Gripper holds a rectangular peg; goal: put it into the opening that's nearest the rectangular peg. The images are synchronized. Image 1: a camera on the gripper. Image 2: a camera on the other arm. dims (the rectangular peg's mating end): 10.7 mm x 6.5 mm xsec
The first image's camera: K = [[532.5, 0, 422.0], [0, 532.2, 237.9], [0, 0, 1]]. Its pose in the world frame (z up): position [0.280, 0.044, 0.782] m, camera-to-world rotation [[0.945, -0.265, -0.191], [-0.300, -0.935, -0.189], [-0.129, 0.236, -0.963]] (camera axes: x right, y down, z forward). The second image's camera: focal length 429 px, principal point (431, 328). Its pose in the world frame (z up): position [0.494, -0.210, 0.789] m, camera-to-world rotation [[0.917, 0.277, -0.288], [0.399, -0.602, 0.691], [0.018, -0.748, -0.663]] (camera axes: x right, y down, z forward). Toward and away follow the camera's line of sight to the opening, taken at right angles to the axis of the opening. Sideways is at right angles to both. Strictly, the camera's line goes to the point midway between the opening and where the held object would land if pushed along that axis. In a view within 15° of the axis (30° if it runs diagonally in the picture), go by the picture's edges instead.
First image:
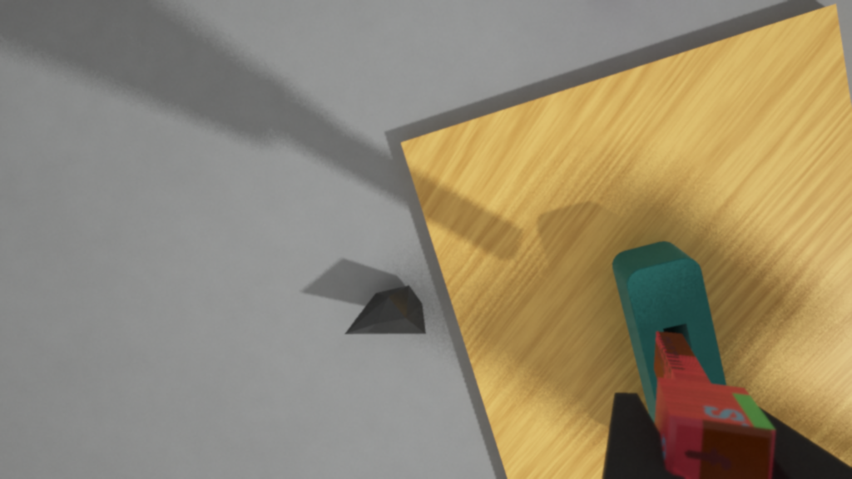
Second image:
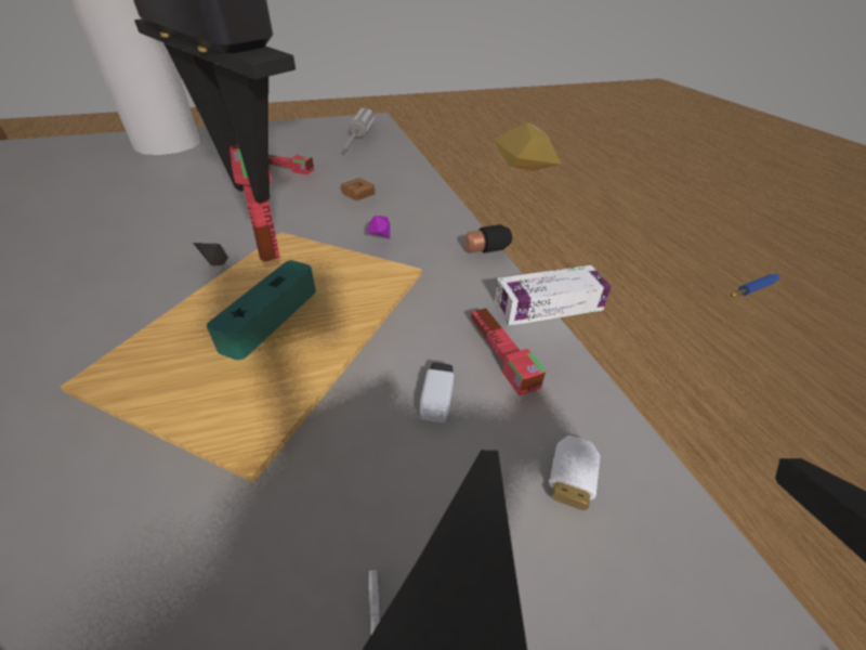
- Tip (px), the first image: (667, 351)
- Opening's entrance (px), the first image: (678, 342)
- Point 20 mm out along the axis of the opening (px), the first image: (703, 374)
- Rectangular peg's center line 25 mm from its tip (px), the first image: (680, 381)
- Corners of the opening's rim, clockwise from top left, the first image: (662, 328), (686, 323), (693, 356), (670, 361)
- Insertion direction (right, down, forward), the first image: [0.13, -0.24, 0.96]
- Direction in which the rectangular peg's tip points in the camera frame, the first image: [0.31, -0.08, 0.95]
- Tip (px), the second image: (270, 258)
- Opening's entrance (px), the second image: (277, 281)
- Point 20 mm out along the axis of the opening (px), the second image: (270, 255)
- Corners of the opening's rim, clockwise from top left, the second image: (267, 284), (278, 276), (286, 278), (276, 287)
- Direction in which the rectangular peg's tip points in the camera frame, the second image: [0.03, 0.88, 0.47]
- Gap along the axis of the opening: 13.0 mm
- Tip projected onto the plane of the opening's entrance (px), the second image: (274, 275)
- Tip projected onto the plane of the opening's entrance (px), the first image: (654, 332)

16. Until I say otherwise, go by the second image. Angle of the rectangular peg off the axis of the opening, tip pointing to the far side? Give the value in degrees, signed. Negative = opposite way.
-14

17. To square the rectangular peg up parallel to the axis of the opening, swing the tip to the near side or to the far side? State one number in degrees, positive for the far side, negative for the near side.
14

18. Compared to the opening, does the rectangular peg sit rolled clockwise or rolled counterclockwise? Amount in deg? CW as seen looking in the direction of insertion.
Clockwise, 17°

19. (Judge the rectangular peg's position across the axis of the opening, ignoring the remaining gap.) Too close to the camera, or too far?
Too far.

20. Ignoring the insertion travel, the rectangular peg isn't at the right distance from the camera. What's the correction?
Bring it closer to the camera.

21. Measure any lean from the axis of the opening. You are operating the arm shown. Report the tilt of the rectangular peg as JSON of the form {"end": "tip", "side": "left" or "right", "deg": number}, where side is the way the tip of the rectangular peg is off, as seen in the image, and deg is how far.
{"end": "tip", "side": "left", "deg": 3}

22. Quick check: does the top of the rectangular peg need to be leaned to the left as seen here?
Yes.

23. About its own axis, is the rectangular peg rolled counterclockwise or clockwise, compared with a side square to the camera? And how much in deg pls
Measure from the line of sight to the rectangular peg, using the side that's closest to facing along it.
Can't tell exactly from this view: somewhere between 12° counterclockwise and 40° counterclockwise. I'd look again from closer, or from another side.
